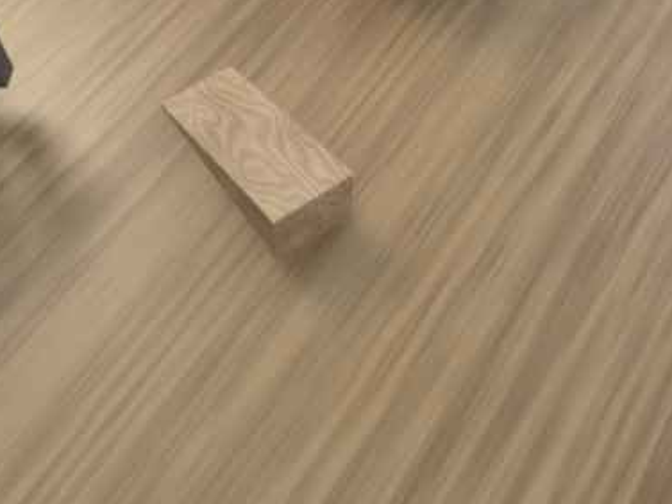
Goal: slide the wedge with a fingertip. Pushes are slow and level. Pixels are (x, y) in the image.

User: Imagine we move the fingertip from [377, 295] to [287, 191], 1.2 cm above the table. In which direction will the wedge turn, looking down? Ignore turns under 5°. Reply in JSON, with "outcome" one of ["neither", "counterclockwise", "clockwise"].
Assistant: {"outcome": "neither"}
